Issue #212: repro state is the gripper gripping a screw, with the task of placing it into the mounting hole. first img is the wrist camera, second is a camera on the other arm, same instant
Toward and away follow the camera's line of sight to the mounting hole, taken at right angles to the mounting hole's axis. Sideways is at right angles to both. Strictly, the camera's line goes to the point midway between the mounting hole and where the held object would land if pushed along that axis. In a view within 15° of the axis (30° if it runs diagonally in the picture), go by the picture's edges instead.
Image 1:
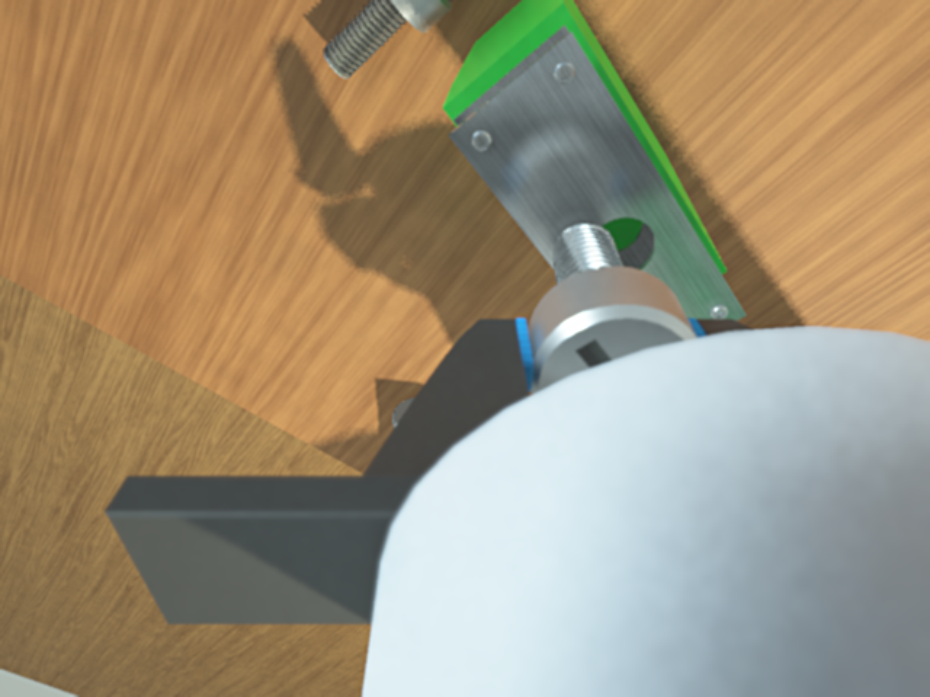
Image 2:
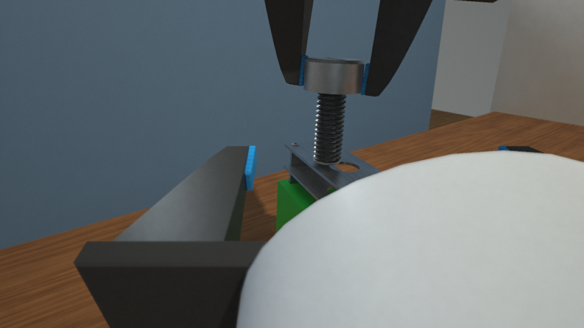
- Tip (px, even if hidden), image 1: (583, 251)
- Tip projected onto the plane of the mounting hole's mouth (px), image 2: (326, 164)
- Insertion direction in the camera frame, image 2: [-0.05, 0.94, 0.34]
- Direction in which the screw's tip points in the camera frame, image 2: [-0.04, 0.94, 0.34]
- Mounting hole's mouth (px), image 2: (344, 166)
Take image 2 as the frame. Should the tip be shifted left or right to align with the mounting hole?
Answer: Right
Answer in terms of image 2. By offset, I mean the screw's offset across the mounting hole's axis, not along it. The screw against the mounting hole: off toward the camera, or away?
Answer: away
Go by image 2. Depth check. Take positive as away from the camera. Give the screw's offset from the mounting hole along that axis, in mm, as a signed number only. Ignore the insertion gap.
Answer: +1.4
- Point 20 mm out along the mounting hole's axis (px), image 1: (637, 285)
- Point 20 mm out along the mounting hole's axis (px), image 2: (348, 131)
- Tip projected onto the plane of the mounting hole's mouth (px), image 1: (582, 248)
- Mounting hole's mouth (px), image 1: (621, 248)
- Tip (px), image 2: (326, 160)
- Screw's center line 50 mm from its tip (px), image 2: (333, 68)
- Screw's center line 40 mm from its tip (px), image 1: (605, 337)
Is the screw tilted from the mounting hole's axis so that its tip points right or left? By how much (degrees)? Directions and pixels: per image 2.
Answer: Right, 1°
